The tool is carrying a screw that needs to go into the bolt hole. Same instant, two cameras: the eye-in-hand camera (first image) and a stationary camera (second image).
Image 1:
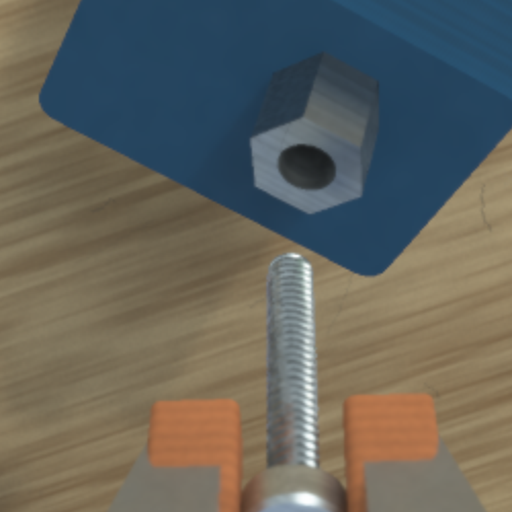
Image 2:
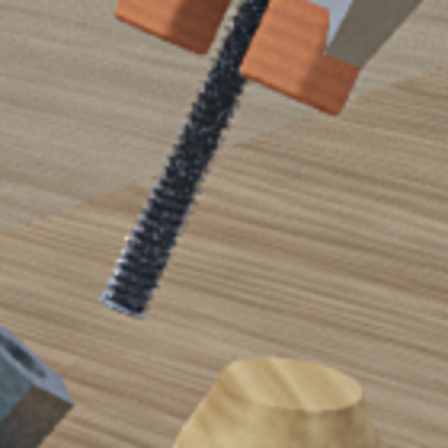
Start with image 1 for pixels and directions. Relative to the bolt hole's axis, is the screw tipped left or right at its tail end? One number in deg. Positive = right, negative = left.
10
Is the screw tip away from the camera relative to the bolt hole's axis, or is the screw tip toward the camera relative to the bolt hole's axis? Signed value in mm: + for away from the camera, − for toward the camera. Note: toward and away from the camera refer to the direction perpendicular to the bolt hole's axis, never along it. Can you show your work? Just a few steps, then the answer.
Image 1: tip at (290, 270), bolt hole at (306, 167)
Image 2: tip at (121, 310), bolt hole at (20, 355)
Let g be the gap along the axis, d the offset away from image 1's camera, and s the offset to the right in image 1
s ≈ 1.4 mm
In image 1 it looks 11.0 mm out along the axis: 0.68 g + 0.73 d - 0.01 s = 11.0
In image 2 it looks 9.8 mm out along the axis: 0.98 g + 0.11 d + 0.15 s = 9.8
Solving: g = 9.0 mm, d = 6.7 mm
Answer: 6.7
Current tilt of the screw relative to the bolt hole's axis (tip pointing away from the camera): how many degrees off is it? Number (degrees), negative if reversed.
12
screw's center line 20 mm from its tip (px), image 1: (292, 394)
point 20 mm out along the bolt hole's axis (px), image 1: (266, 300)
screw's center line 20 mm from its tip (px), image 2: (206, 124)
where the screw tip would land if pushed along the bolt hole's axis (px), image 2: (62, 378)
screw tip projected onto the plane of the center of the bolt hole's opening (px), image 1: (306, 213)
